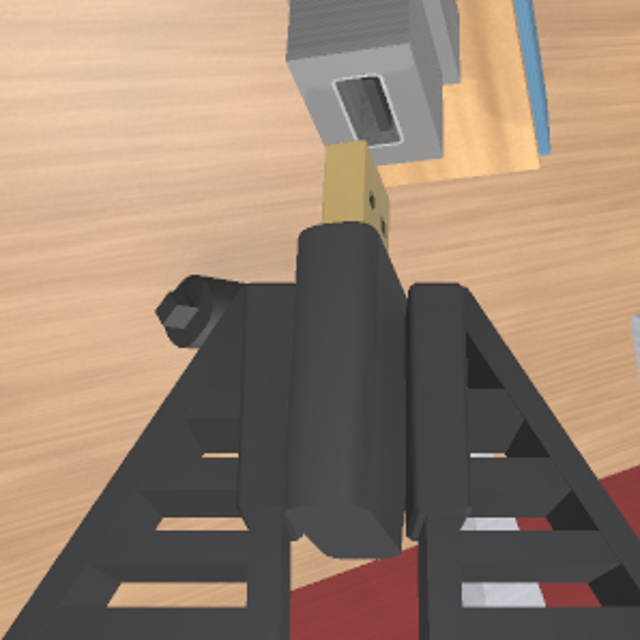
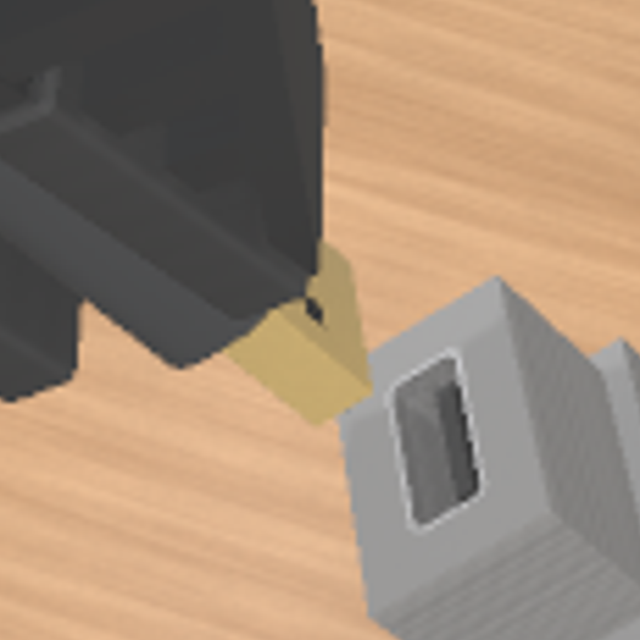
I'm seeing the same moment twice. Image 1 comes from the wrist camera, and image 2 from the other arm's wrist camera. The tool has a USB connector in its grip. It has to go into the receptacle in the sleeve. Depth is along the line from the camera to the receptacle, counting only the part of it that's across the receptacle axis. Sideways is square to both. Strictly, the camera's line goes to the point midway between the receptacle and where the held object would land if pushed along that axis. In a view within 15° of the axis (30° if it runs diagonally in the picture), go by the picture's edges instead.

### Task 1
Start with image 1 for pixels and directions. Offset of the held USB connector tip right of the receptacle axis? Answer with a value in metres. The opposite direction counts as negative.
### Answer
-0.001
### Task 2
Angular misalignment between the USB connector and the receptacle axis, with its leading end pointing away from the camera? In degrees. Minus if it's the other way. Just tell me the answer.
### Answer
0
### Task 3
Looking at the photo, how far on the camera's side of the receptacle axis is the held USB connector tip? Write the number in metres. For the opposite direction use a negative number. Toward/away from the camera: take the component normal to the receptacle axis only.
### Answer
0.002
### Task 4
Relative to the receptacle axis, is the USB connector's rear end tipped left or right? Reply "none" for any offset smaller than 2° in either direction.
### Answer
none
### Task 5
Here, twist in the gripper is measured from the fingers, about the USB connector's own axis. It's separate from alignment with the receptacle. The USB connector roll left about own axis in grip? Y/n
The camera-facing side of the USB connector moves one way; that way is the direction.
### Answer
Yes
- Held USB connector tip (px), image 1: (359, 172)
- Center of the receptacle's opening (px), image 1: (369, 112)
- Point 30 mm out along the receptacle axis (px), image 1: (362, 344)
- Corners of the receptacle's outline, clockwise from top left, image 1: (334, 81), (378, 74), (401, 141), (360, 146)
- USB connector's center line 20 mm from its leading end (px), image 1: (353, 334)
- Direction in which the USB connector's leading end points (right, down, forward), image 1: [0.03, -0.88, 0.47]
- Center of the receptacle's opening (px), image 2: (435, 439)
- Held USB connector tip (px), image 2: (335, 344)
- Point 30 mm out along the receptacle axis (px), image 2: (135, 188)
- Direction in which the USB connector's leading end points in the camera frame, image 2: [0.49, 0.57, 0.66]
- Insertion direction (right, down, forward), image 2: [0.48, 0.57, 0.66]
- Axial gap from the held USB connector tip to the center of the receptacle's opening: 0.010 m
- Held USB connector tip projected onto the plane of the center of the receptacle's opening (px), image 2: (425, 420)
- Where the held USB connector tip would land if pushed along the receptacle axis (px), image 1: (361, 102)
